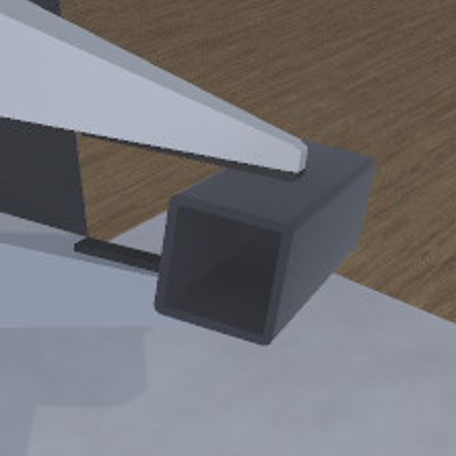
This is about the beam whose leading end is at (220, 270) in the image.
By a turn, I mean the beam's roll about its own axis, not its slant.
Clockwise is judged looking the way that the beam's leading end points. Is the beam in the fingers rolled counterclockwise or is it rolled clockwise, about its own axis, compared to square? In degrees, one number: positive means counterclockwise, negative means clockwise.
2
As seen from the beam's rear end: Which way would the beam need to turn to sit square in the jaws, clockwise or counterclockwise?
clockwise
